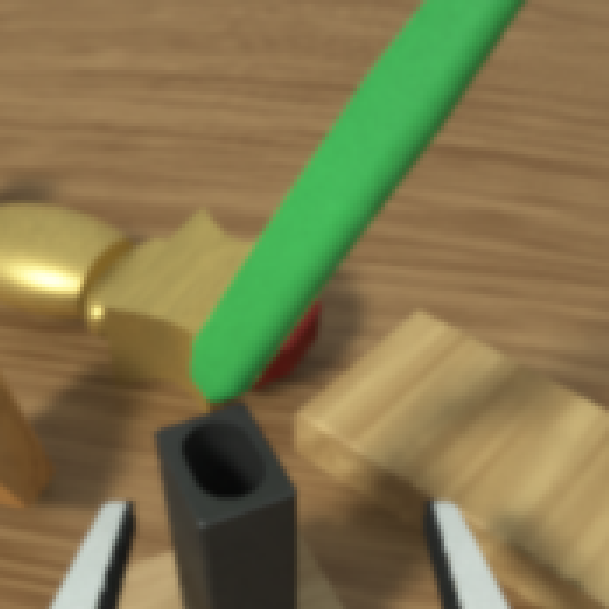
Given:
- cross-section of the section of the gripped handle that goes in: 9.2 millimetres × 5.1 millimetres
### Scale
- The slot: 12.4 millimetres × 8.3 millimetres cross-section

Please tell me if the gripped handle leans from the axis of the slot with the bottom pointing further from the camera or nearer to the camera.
Further
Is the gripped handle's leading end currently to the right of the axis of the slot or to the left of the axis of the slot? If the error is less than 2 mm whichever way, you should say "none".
none
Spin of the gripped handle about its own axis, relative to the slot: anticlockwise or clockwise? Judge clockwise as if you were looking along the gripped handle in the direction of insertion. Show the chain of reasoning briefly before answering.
Across its bottom, its midline runs from (195, 368) to (220, 402)
Matched to the slot, that would run from (200, 367) to (215, 403)
So it's rolled about 17° anticlockwise
=> Anticlockwise
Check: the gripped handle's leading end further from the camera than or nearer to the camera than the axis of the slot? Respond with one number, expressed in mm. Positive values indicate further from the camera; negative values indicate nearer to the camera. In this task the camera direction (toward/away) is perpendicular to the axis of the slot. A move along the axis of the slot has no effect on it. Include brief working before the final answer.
Bottom at (207, 385), slot at (223, 458)
Gap along the axis ≈ 3.9 mm
Pushed straight in, it lands at (209, 408)
Its miss has a component of 51.5 px further from the camera
Scale that way ≈ 6.13 px/mm
Offset = 51.5 / 6.13 = 8.4 mm
=> 8.4
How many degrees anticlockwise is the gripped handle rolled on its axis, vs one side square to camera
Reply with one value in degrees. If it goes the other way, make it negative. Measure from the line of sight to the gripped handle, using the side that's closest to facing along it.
-29
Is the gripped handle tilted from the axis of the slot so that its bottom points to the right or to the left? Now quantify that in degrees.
Left, 29°
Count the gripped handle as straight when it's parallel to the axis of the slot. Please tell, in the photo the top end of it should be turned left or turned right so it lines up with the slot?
left
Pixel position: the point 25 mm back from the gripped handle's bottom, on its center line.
(311, 233)
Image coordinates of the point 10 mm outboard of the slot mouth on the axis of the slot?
(218, 397)
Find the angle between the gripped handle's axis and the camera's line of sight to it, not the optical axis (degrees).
49°
